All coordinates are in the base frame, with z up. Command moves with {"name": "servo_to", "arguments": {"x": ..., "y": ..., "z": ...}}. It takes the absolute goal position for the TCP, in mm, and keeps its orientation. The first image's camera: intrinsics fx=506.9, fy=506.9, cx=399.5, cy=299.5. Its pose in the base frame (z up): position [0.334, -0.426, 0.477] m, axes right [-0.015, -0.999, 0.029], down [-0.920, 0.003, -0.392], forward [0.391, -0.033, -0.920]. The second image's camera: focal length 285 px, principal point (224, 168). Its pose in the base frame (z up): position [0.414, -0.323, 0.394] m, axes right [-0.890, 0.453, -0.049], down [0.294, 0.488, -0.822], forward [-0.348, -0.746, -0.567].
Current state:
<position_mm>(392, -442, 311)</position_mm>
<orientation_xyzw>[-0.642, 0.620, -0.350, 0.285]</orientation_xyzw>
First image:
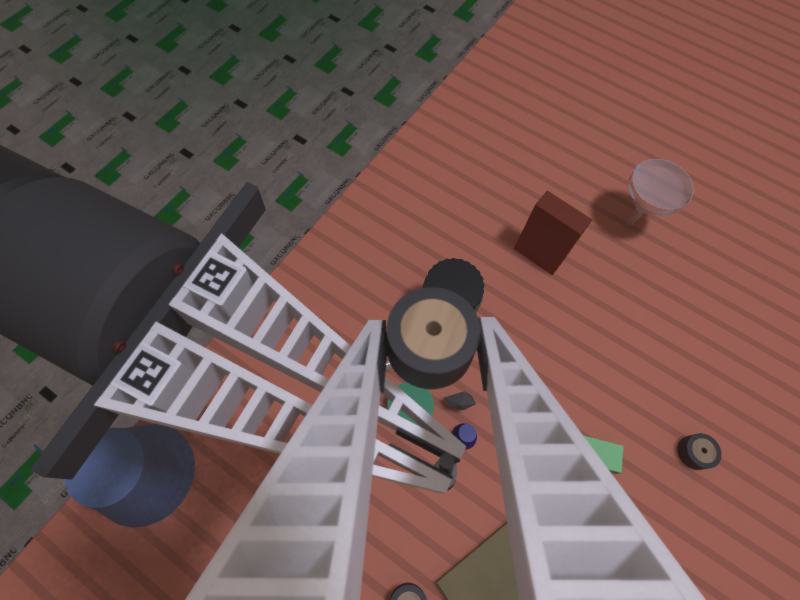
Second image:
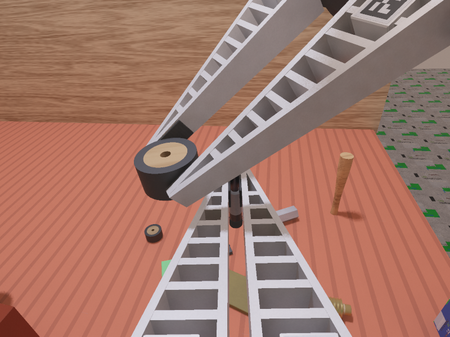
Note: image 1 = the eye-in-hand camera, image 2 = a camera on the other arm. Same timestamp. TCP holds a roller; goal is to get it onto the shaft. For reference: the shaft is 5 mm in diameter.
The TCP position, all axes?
(392, -442, 311)

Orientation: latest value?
[-0.642, 0.620, -0.350, 0.285]

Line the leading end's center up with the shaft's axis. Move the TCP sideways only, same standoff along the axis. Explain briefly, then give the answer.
Now at (392, -442, 311)
Move by (-38, -4, 2)
x: 392 - 38 = 354
y: -442 - 4 = -446
z: 311 + 2 = 313
So: {"name": "servo_to", "arguments": {"x": 354, "y": -446, "z": 313}}
